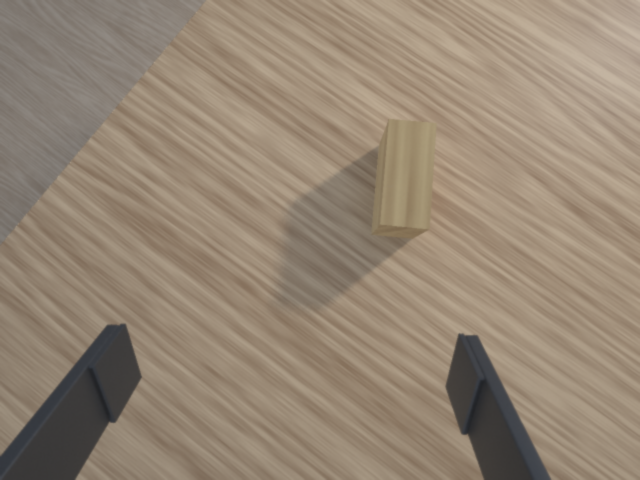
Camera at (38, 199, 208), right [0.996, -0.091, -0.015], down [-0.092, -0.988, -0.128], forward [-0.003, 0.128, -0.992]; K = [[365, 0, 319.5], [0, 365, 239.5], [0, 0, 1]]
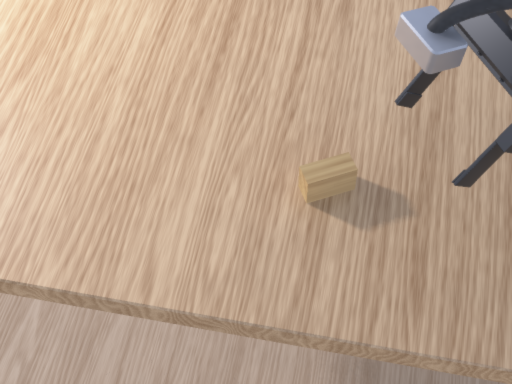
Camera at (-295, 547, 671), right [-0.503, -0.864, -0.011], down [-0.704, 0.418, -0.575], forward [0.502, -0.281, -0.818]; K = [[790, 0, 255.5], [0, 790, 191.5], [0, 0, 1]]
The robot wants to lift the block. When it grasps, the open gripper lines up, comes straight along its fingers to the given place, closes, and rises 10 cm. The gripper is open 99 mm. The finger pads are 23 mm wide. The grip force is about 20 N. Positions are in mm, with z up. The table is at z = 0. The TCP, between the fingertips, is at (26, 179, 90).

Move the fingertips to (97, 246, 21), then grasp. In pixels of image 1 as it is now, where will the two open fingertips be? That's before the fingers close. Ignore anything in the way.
(334, 184) and (524, 188)

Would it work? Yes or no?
Yes

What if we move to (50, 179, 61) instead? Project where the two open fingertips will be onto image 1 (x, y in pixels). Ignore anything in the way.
(234, 332) and (488, 339)

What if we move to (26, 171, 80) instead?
(151, 369) and (443, 378)

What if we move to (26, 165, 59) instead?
(176, 374) and (429, 382)

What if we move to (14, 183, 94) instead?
(90, 343) and (414, 353)
